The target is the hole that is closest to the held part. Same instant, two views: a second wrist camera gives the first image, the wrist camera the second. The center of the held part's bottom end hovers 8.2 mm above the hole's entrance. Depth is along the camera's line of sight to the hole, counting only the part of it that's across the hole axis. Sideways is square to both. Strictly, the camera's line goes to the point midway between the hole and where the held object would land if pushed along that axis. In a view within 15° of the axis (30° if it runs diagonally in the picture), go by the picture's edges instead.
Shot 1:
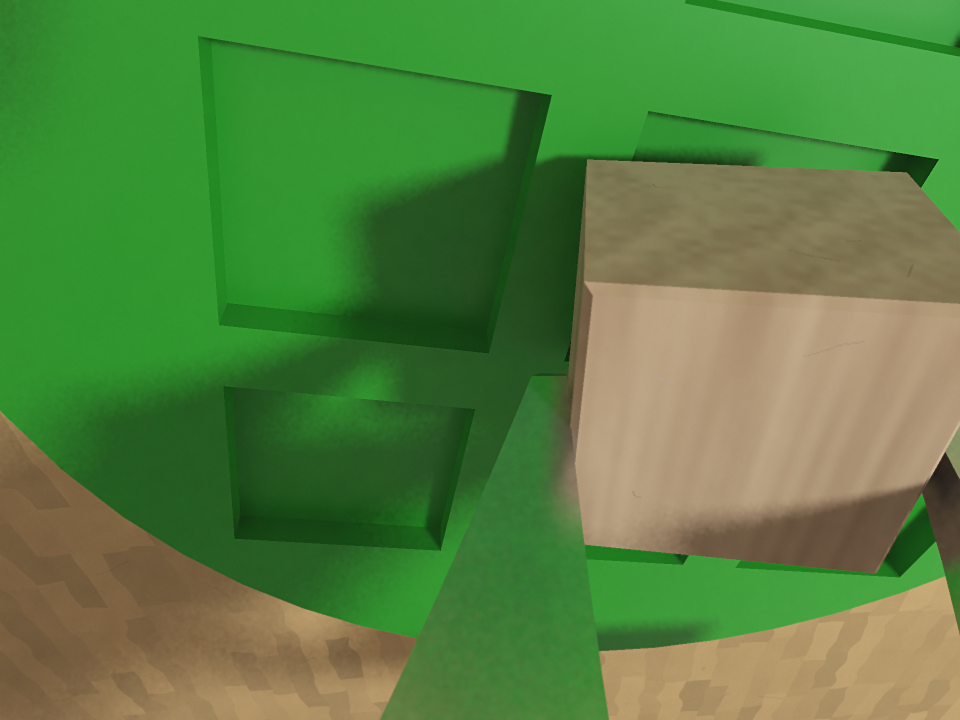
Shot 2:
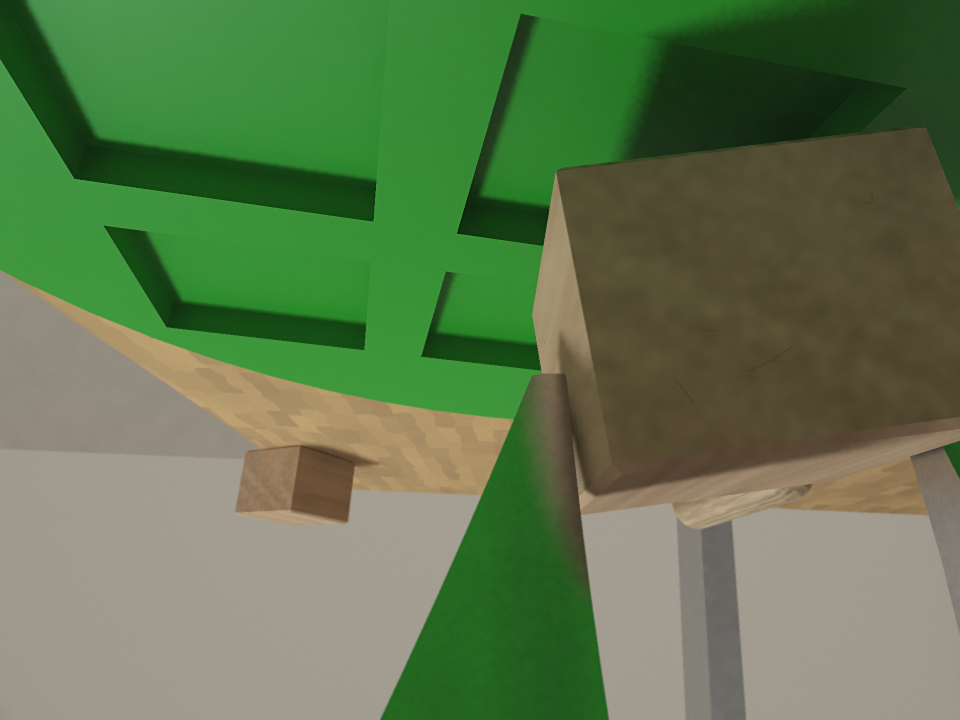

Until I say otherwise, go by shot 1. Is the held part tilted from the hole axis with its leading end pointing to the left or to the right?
right

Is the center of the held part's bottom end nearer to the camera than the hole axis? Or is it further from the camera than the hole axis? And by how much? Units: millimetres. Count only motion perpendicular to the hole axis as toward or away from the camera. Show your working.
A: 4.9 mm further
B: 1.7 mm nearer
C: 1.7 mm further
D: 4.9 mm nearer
Shot 1: leading end at (711, 293), hole at (733, 269)
Shot 2: leading end at (688, 233), hole at (641, 174)
Let g be the gap along the axis, d the offset away from shot 1's camera, and s the offset to the right in shot 1
s ≈ -4.5 mm
In shot 1 it looks 1.4 mm out along the axis: 0.64 g + 0.77 d + 0.02 s = 1.4
In shot 2 it looks 8.3 mm out along the axis: 0.81 g - 0.54 d + 0.22 s = 8.3
Solving: g = 8.2 mm, d = -4.9 mm
Final answer: D

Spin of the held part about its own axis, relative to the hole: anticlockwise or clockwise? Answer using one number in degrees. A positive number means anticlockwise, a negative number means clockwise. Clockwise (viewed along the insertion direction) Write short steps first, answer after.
Across its leading end, its midline runs from (582, 285) to (846, 301)
Matched to the hole, that would run from (586, 264) to (836, 321)
So it's rolled about 11° anticlockwise
Final answer: 11

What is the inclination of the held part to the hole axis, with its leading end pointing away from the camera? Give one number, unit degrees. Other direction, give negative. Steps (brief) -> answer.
If it were straight, the held part would be seen about 40° from end-on
It's seen about 33° from end-on
Its tail end leans 40 - 33 = 7° nearer to the camera, so its leading end points further from the camera
Final answer: 7

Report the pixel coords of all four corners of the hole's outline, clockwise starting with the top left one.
(648, 111), (939, 159), (796, 385), (564, 361)

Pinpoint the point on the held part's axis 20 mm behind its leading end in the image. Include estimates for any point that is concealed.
(732, 376)

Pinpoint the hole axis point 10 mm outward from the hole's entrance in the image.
(756, 306)

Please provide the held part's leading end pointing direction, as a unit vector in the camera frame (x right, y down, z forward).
[0.13, -0.61, 0.78]

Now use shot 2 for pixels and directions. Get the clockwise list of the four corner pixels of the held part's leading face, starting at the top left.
(562, 167), (909, 126), (772, 276), (537, 306)

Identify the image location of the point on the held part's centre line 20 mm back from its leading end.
(723, 372)

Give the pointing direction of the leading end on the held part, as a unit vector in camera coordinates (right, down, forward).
[-0.13, -0.94, 0.31]

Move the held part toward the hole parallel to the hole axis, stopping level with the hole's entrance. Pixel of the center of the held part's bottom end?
(685, 182)

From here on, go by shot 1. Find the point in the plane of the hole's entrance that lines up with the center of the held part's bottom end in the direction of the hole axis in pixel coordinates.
(695, 263)
